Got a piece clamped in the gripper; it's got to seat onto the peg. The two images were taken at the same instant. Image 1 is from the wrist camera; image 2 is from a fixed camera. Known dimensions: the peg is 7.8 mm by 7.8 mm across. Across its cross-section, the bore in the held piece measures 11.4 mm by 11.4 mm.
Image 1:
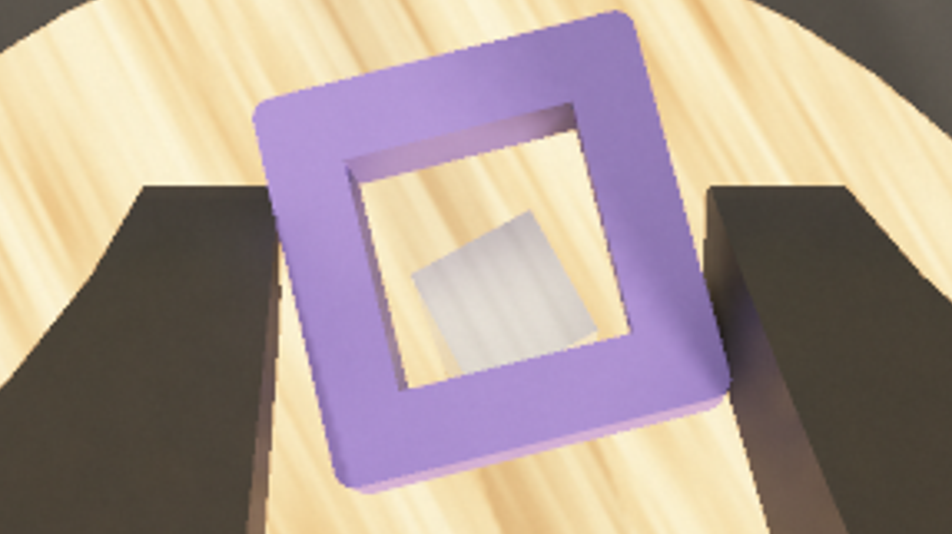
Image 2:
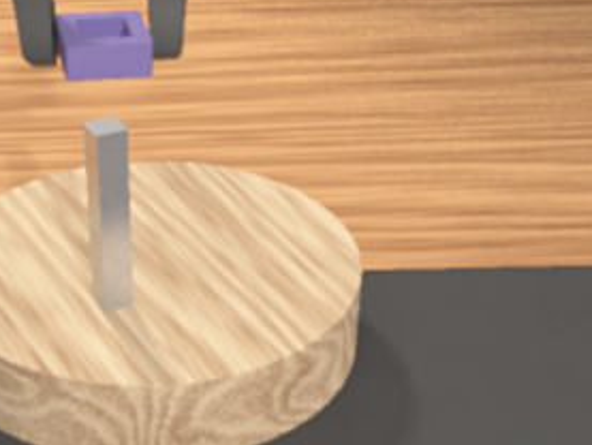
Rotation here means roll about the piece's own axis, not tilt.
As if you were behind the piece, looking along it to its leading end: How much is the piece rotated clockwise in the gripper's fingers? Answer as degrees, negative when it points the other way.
-13
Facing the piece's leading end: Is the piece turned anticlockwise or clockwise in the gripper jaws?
Clockwise
